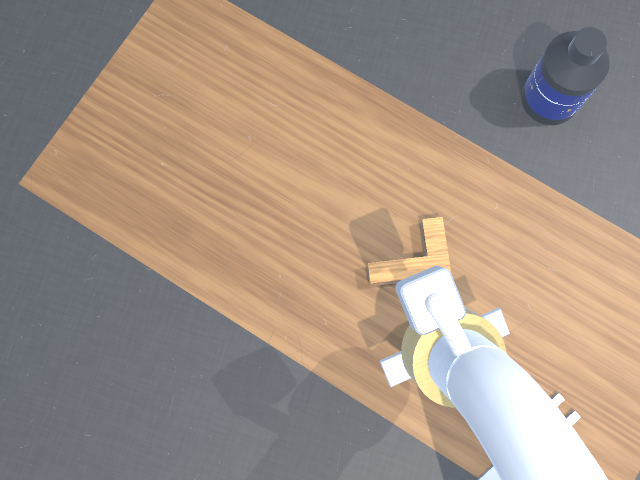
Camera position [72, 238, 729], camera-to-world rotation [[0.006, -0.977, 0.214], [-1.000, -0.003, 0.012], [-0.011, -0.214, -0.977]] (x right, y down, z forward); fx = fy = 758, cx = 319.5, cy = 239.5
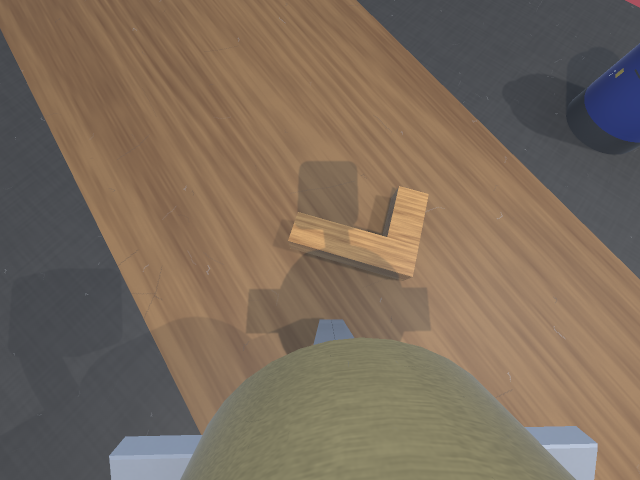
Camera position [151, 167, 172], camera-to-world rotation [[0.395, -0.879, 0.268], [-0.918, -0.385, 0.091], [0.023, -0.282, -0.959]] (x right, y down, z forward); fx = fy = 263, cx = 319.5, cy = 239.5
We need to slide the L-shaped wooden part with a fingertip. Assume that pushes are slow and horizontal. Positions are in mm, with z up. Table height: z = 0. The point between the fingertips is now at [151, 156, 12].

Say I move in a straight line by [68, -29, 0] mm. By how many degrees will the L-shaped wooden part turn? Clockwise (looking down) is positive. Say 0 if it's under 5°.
-29

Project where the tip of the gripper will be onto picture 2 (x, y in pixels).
[414, 241]
